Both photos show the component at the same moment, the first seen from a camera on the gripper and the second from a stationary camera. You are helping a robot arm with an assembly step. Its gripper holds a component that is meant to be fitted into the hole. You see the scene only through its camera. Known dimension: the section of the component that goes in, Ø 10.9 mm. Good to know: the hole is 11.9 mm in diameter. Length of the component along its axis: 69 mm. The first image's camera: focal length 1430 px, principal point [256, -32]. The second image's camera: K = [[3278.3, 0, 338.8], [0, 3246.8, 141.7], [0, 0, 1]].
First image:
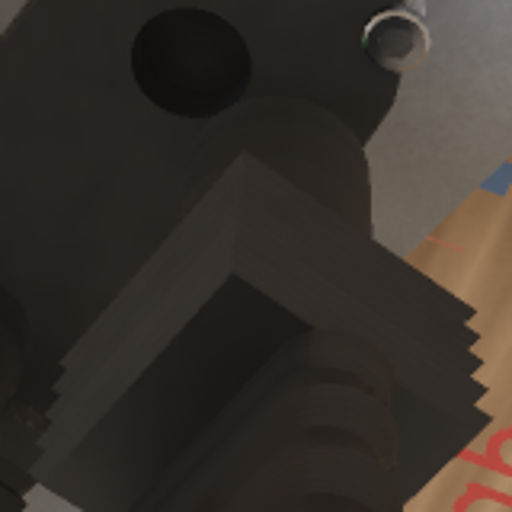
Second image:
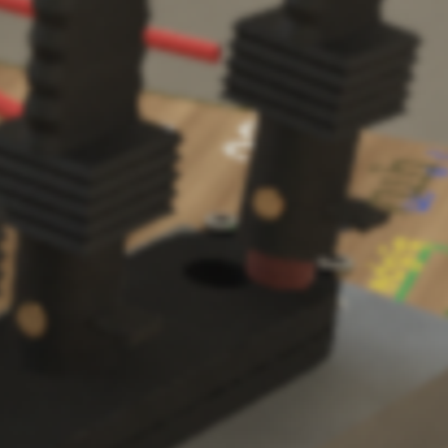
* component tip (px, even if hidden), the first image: [280, 144]
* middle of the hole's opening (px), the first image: [190, 63]
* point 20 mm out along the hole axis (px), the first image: [149, 167]
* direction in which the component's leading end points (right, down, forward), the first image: [0.05, -0.37, 0.93]
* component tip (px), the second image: [278, 275]
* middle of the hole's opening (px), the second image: [218, 273]
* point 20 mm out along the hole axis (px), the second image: [230, 162]
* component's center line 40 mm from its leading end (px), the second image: [324, 49]
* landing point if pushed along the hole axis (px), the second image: [276, 293]
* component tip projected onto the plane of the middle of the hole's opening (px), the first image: [283, 128]
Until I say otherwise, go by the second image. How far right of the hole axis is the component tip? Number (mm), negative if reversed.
9.8
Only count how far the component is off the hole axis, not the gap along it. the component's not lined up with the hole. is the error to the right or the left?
to the right
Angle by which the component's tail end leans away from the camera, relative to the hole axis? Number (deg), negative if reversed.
1
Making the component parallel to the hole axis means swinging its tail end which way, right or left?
left
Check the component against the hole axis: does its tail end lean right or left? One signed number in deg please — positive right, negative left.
5
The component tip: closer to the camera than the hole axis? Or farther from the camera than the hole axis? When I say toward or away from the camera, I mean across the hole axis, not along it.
closer
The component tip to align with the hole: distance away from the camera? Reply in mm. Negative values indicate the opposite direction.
5.4
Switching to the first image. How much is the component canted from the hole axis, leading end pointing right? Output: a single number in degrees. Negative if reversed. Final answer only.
-4
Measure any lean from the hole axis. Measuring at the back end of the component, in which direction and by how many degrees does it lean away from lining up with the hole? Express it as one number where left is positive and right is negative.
-4°
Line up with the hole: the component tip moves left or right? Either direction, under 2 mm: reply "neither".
left
